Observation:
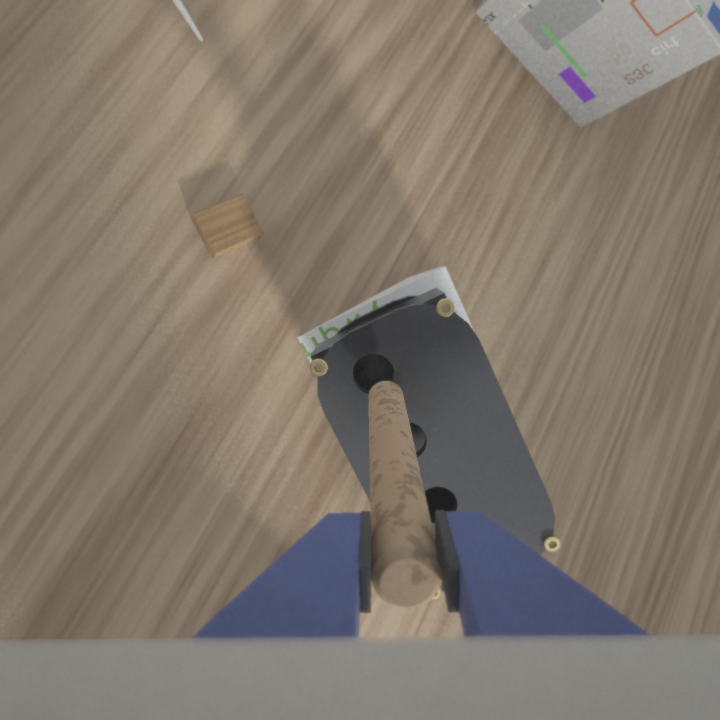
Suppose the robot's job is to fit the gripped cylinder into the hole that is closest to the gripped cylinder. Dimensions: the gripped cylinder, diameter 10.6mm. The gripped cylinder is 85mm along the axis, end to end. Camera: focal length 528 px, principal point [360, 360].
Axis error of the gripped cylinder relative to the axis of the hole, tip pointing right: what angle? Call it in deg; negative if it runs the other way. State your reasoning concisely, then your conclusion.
Tip at [385, 396]
50 mm back along its center line: [394, 472]
If it were straight, that would be at [391, 462]
The difference has a component of 3.3 px right
At about 4.74 px/mm, that's 3.3 / 4.74 = 0.7 mm
Its back end leans asin(0.7 / 50) = 1° that way, so its tip points left
Final answer: -1
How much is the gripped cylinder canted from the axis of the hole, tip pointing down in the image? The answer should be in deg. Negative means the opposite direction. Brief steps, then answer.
Tip at [385, 396]
50 mm back along its center line: [394, 472]
If it were straight, that would be at [391, 462]
The difference has a component of 10.0 px down in the image
At about 4.42 px/mm, that's 10.0 / 4.42 = 2.3 mm
Its back end leans asin(2.3 / 50) = 3° that way, so its tip points up in the image
Final answer: -3
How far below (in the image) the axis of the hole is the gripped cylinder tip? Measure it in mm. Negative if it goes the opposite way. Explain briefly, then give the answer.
Tip at [385, 396], hole at [373, 374]
Gap along the axis ≈ 7.8 mm
Pushed straight in, it lands at [385, 389]
Its miss has a component of 15.0 px down in the image
Scale that way ≈ 3.06 px/mm
Offset = 15.0 / 3.06 = 4.9 mm
Final answer: 4.9
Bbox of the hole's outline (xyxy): [352, 353, 394, 394]
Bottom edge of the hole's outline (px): [373, 394]
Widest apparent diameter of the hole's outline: 42 px
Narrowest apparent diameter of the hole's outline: 40 px
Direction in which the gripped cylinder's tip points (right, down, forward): [0.01, -0.25, 0.97]
